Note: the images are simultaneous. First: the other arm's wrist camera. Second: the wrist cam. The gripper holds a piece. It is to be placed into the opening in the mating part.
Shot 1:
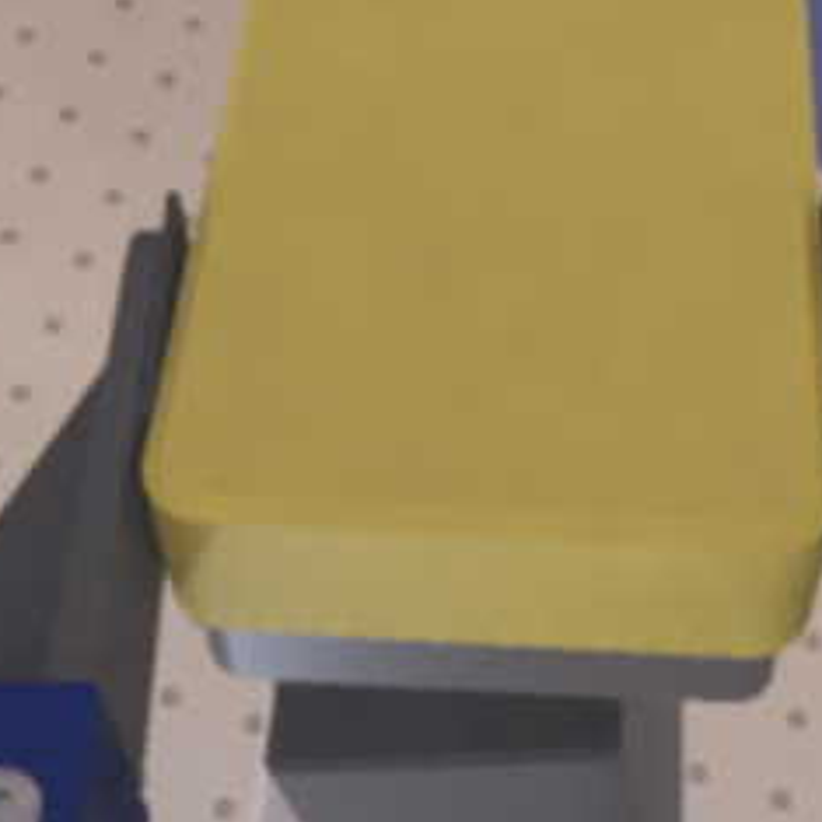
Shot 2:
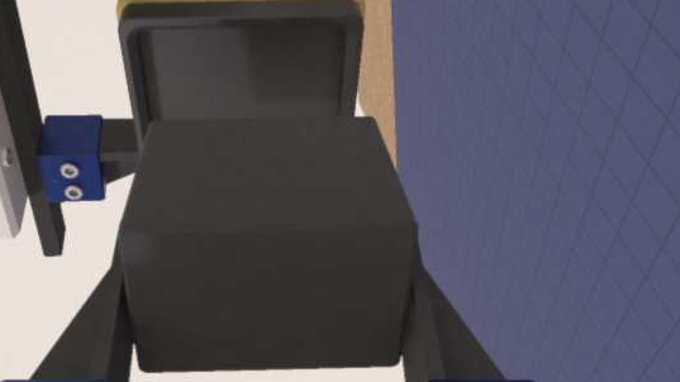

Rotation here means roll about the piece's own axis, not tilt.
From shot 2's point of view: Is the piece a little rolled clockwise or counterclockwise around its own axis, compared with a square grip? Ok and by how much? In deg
counterclockwise, 1 deg
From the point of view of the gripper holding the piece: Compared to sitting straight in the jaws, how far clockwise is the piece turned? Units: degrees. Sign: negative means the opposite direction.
-1
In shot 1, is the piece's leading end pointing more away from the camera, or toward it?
toward
